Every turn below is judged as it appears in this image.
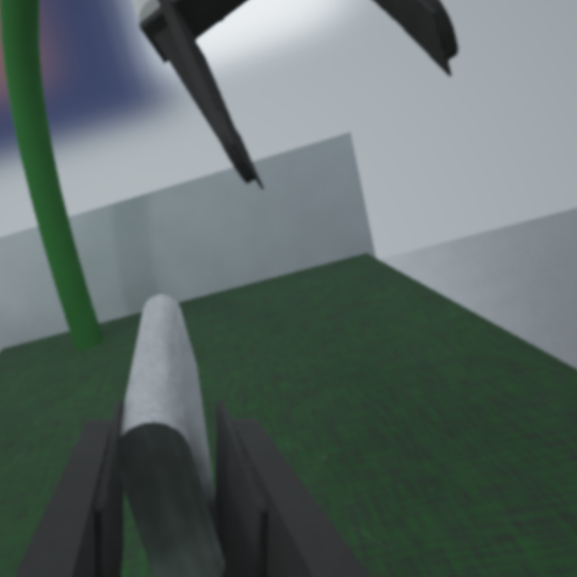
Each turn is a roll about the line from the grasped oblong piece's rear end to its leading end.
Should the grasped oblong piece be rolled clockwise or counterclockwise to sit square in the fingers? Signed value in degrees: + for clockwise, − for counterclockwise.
16

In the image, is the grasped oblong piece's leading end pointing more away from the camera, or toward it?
Away
